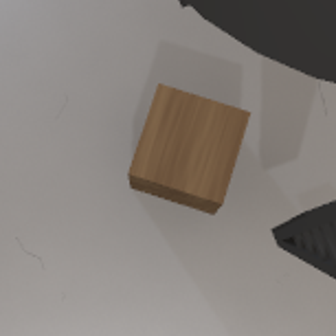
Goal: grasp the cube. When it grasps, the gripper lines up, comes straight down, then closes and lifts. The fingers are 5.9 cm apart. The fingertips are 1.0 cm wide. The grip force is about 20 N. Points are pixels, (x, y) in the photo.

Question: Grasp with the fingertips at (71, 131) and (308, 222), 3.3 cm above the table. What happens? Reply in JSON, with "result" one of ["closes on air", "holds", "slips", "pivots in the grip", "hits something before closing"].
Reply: {"result": "closes on air"}
